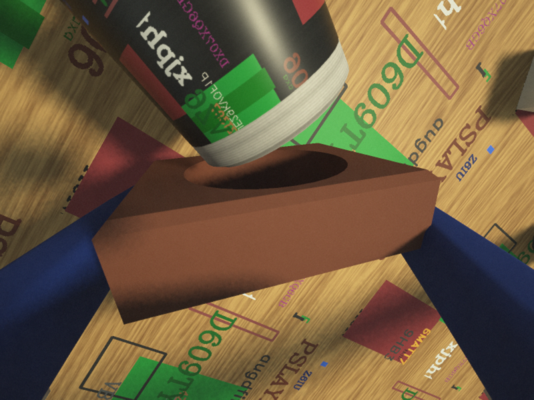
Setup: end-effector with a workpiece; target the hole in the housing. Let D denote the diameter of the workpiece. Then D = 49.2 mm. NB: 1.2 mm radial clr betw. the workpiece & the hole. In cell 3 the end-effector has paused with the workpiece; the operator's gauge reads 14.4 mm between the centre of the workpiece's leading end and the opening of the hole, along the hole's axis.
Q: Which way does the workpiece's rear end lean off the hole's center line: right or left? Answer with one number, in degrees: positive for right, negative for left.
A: -29
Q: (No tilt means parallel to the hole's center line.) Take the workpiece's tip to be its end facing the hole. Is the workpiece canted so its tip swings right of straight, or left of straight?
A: Right
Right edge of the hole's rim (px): (343, 159)
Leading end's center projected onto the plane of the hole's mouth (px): (274, 162)
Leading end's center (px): (272, 116)
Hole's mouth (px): (265, 163)
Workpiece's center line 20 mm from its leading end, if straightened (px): (268, 41)
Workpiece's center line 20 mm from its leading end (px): (232, 53)
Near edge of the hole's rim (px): (264, 188)
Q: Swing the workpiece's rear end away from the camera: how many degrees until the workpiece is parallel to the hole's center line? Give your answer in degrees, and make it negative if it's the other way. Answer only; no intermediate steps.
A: 17
